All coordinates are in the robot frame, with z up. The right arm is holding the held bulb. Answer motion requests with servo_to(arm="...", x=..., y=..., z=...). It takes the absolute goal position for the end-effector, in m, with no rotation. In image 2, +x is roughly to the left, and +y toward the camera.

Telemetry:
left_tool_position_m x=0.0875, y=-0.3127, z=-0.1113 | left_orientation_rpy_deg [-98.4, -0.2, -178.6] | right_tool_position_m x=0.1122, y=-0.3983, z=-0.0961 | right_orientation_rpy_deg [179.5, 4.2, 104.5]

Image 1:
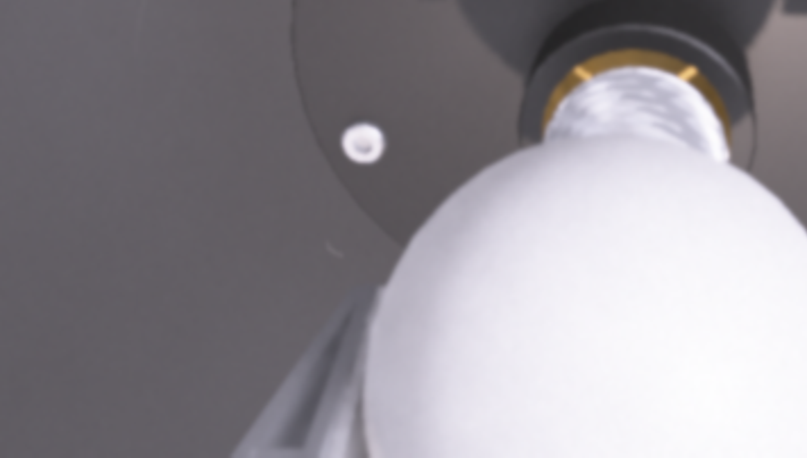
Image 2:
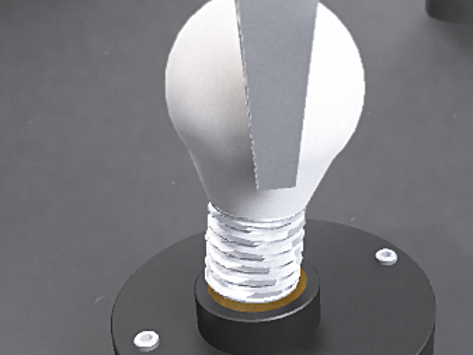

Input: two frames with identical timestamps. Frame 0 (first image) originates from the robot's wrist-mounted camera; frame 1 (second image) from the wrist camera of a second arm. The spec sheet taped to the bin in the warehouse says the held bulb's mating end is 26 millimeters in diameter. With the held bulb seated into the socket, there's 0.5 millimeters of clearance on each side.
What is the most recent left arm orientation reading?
[-98.4, -0.2, -178.6]
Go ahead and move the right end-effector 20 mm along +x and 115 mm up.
servo_to(arm="right", x=0.1322, y=-0.3983, z=0.0189)
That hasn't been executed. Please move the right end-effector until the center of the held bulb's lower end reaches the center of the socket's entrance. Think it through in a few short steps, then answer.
Now at x=0.1122, y=-0.3983, z=-0.0961
Move by x=-0.0012, y=-0.0003, z=-0.0014
x: 0.1122 - 0.0012 = 0.1110
y: -0.3983 - 0.0003 = -0.3986
z: -0.0961 - 0.0014 = -0.0975
So: servo_to(arm="right", x=0.1110, y=-0.3986, z=-0.0975)
